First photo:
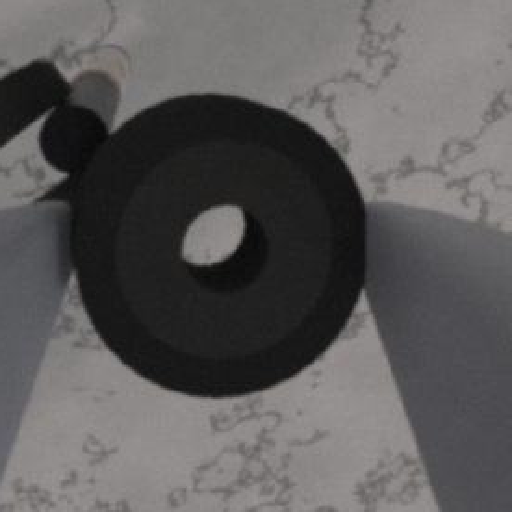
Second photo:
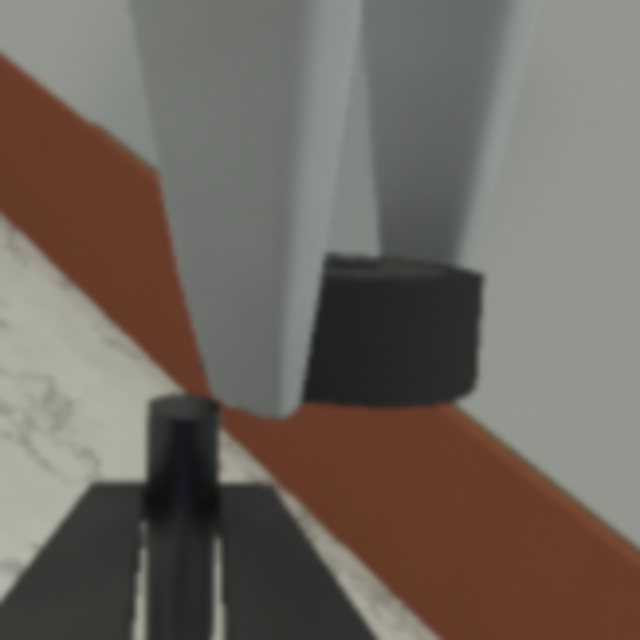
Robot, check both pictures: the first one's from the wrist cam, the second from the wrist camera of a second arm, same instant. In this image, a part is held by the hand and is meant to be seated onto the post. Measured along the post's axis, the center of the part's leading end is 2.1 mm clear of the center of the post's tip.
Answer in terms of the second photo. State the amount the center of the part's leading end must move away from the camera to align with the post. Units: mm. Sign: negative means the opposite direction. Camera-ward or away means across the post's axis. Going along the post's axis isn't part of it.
-8
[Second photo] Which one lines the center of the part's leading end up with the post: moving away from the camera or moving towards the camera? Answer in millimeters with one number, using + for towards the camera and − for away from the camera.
8
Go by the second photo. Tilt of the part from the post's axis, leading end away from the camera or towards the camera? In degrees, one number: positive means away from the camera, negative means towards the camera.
-6
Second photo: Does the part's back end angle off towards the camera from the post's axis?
no
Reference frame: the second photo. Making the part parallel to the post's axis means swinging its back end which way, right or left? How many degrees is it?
1 deg left
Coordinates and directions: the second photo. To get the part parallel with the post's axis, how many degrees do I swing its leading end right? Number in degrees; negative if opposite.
1
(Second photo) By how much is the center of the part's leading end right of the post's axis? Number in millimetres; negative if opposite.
20
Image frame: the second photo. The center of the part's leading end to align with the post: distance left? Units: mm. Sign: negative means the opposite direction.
20
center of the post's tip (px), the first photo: (73, 139)
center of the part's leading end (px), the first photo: (205, 226)
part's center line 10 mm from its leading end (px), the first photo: (218, 240)
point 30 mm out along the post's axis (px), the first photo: (54, 180)
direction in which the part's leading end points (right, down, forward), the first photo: [-0.18, -0.03, 0.98]
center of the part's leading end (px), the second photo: (335, 377)
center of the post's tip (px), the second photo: (183, 405)
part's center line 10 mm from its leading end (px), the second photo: (340, 304)
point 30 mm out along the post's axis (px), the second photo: (189, 176)
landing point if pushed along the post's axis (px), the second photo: (335, 392)
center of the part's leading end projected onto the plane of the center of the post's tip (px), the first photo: (204, 222)
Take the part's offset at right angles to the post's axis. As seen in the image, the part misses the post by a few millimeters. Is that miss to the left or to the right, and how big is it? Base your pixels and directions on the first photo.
To the right, 18 mm
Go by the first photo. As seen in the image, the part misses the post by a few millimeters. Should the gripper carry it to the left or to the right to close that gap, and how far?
To the left, 18 mm
